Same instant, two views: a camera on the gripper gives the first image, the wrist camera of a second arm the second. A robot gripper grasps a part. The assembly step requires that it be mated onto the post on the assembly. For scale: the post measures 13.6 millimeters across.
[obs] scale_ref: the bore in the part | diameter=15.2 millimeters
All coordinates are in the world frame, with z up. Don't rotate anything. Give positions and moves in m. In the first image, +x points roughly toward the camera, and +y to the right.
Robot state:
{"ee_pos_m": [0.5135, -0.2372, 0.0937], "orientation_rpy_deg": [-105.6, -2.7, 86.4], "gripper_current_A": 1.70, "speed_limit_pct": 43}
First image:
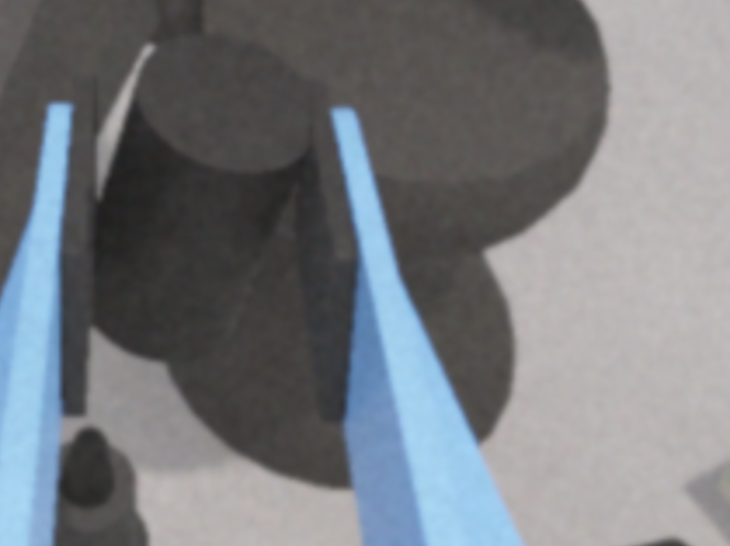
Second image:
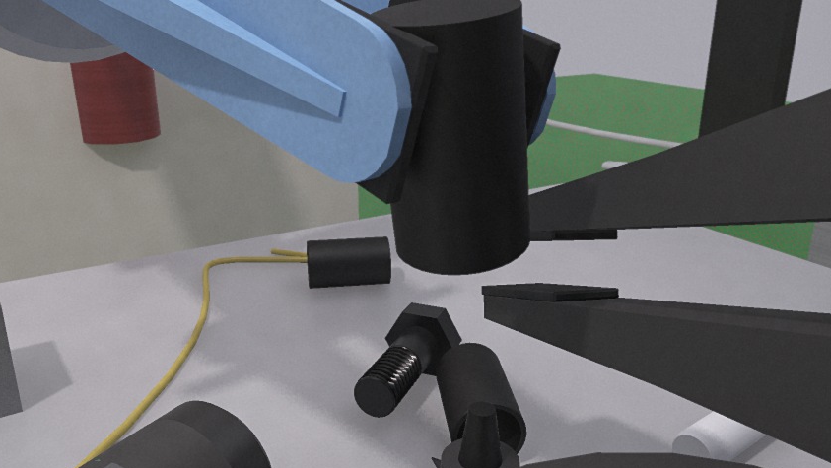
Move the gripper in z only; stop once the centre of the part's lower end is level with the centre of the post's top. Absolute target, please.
[0.5135, -0.2372, 0.0654]
